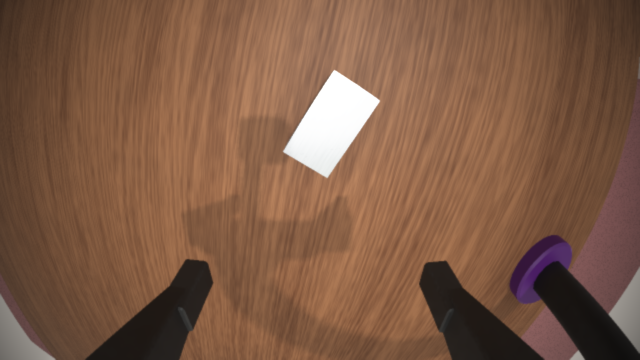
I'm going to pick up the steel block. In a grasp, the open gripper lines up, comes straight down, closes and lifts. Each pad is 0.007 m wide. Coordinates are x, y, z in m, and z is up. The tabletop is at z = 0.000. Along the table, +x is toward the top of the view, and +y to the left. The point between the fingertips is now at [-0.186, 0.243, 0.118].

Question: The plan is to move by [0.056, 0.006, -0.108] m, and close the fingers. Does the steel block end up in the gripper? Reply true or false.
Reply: false

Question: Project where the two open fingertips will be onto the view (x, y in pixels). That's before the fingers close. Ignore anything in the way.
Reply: [252, 84] and [361, 84]

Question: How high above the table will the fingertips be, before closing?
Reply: 0.009 m

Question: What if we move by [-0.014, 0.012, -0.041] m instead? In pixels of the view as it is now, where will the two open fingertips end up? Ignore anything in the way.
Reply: [221, 239] and [364, 242]

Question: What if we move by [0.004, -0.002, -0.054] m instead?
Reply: [249, 194] and [390, 195]

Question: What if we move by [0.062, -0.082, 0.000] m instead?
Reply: [493, 75] and [611, 110]

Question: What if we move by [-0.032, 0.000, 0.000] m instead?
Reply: [230, 331] and [403, 331]

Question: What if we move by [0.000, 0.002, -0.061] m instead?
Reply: [246, 195] and [379, 196]

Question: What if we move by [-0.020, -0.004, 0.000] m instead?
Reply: [233, 312] and [419, 311]

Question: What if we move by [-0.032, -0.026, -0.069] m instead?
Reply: [302, 240] and [414, 238]
